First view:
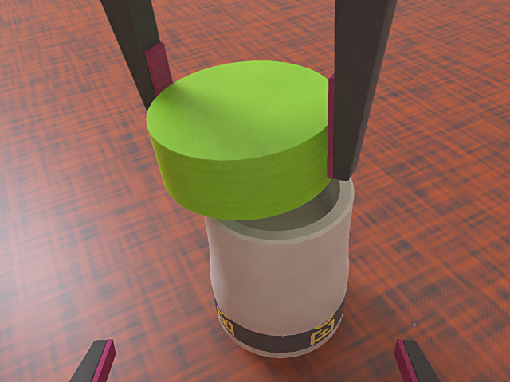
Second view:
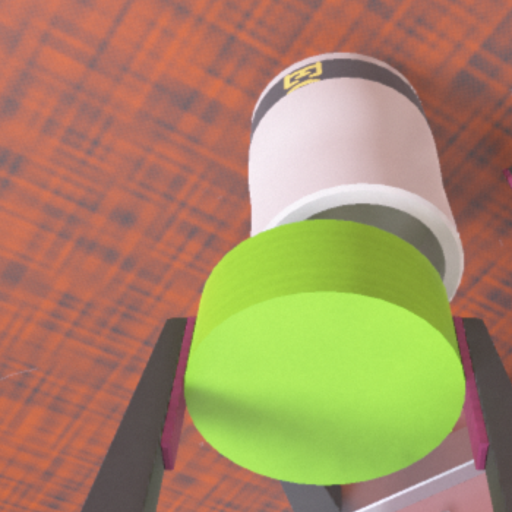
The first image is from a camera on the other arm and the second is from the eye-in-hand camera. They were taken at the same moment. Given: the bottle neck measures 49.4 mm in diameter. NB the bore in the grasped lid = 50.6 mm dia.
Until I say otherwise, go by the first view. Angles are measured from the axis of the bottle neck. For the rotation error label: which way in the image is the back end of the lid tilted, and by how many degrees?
Left, 3°
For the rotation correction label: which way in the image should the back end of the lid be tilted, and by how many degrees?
Right, 3°
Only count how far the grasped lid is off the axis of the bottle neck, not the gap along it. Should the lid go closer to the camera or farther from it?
Closer
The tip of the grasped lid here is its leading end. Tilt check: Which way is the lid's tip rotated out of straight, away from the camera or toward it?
The tip is rotated 2° toward the camera.
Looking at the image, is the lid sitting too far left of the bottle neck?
Yes
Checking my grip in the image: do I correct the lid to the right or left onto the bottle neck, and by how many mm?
Right, 8.4 mm
